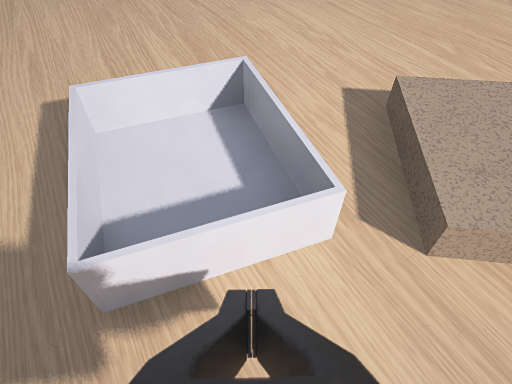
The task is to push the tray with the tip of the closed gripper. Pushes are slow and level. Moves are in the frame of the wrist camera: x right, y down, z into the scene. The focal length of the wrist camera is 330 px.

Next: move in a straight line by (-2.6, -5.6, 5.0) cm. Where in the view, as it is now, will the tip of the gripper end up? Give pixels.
(206, 180)

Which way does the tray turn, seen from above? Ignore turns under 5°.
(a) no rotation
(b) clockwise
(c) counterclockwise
a
